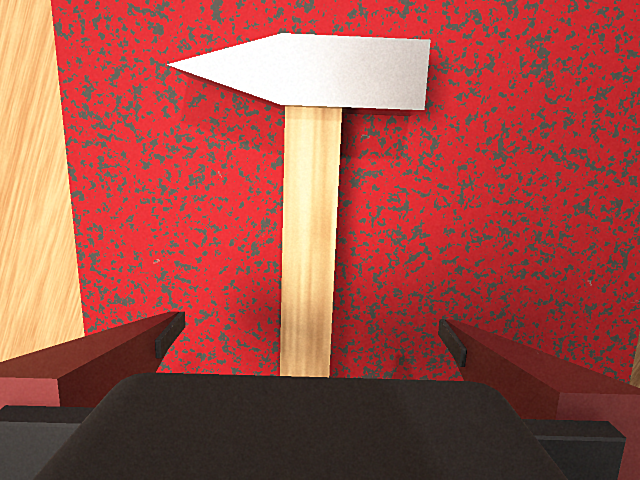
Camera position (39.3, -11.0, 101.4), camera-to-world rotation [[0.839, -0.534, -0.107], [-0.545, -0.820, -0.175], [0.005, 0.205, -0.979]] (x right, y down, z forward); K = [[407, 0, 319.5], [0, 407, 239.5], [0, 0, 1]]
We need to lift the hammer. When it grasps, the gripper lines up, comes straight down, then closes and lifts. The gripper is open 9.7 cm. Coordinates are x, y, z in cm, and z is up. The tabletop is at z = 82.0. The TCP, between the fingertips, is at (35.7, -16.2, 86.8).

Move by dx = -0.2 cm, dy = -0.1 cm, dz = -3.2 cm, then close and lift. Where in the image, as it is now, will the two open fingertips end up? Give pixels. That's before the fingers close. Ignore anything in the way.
(204, 295) and (414, 301)

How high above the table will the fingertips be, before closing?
1.5 cm

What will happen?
It swings in the fingers, since they grip too far from its center of mass.
